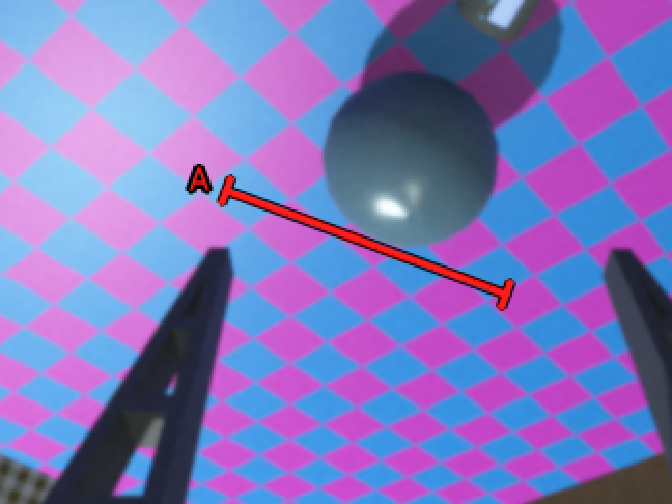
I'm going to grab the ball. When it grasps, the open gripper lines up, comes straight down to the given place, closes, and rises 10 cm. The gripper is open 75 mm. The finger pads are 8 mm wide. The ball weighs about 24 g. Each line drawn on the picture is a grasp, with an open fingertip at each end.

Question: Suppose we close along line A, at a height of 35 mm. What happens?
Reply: It slips out as the fingers close.
